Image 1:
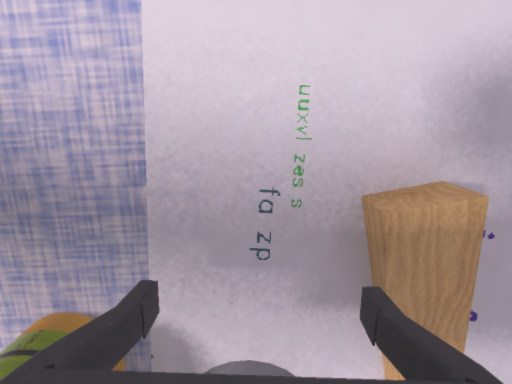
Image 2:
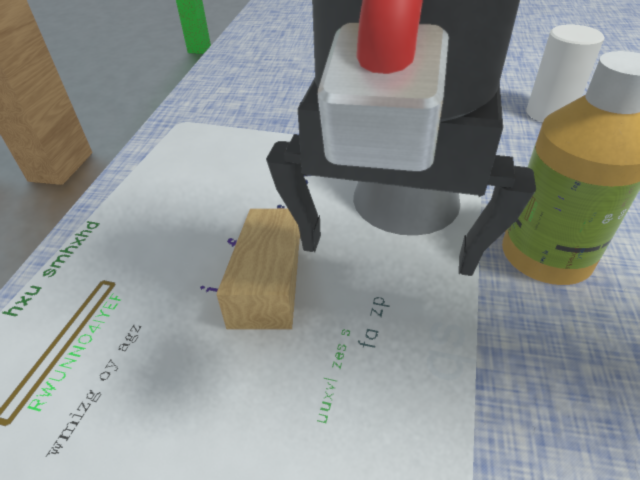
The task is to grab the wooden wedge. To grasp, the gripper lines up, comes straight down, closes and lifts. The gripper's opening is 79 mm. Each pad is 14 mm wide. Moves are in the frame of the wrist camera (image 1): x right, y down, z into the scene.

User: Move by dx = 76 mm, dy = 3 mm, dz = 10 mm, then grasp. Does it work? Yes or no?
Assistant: No
